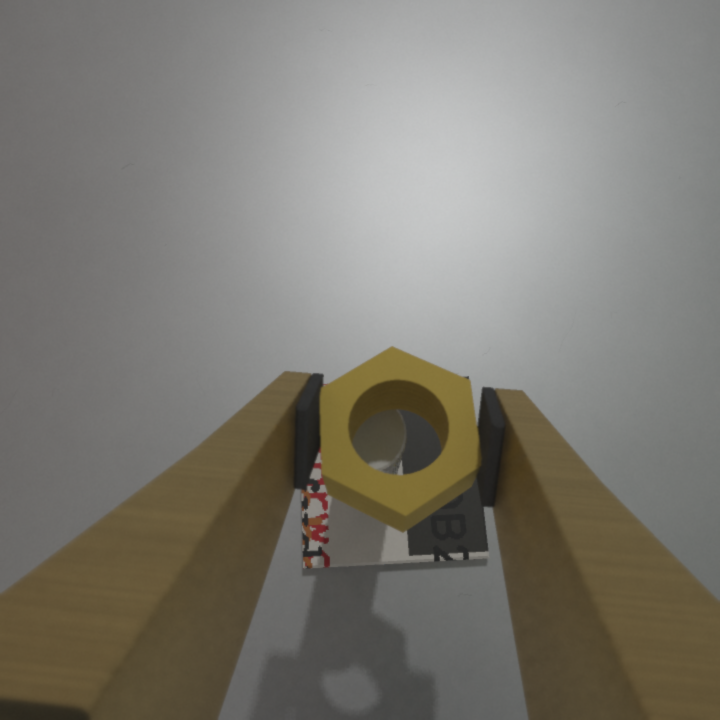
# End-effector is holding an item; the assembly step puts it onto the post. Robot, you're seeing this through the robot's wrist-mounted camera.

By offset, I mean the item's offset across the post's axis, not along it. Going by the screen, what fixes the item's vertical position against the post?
Bring it higher
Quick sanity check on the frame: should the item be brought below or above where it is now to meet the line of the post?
Above
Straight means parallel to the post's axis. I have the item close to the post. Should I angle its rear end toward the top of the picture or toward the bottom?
Bottom
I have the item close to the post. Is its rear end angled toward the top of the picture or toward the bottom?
Top
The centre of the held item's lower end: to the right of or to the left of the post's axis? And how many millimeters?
6 mm right
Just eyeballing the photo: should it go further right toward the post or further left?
It should go further left.
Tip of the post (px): x=366, y=432
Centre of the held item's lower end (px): x=396, y=451
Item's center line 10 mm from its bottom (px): x=397, y=432
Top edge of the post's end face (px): x=366, y=395
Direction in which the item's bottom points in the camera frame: [0.03, 0.44, 0.90]
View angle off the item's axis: 18°
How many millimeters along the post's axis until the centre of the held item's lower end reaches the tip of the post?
Unclear when looking along the axis: about 0 to 6 mm. A look from the side would help.
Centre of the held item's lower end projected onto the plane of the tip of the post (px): x=395, y=454
